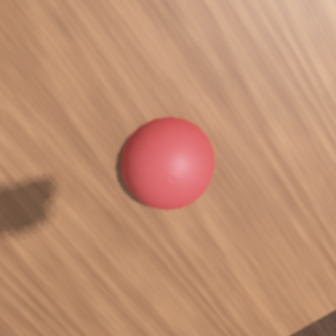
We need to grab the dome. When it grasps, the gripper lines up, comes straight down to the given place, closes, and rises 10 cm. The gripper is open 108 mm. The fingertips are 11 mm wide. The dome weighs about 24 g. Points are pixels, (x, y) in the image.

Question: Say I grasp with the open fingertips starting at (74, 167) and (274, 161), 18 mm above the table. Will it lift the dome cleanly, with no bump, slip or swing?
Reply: No.
